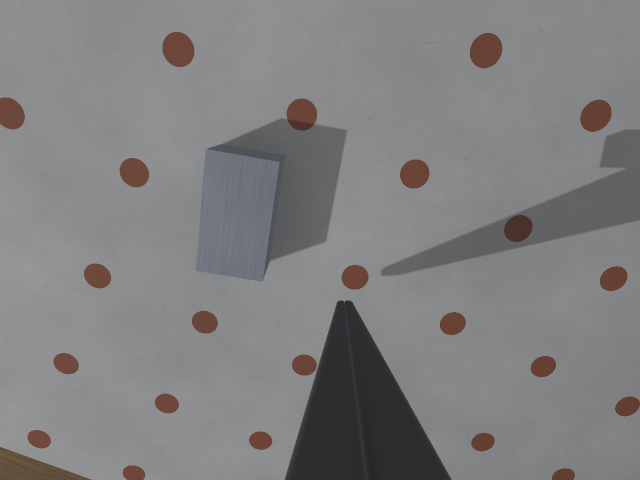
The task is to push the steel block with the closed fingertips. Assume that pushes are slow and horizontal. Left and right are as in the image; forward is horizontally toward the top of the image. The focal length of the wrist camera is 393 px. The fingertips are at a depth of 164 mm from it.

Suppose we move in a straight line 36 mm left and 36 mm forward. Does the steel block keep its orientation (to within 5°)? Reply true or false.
true

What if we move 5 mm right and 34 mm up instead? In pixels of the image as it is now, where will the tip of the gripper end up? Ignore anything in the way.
(363, 350)
